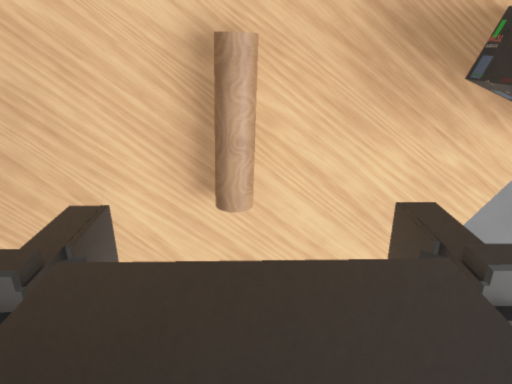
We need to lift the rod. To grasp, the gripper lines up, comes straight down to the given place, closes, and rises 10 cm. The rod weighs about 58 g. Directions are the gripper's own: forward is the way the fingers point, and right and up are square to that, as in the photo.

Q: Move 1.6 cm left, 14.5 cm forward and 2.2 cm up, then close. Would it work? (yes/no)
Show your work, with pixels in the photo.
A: Open fingertips: (159, 108) and (300, 107)
Their height above the table: 2.8 cm
Way in: clear.
The fingers overlap it by 0.3 cm from their tips.
They meet a corner or a slope.
That's too steep for friction to hold.
Answer: no

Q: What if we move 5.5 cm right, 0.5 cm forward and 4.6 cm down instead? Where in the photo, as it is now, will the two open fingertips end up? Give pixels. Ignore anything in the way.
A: (266, 324) and (502, 321)

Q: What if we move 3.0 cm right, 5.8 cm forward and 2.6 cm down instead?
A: (217, 224) and (402, 222)

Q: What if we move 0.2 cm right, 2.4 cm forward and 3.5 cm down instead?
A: (149, 278) and (367, 275)

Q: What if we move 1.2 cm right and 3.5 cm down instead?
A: (158, 311) and (410, 308)
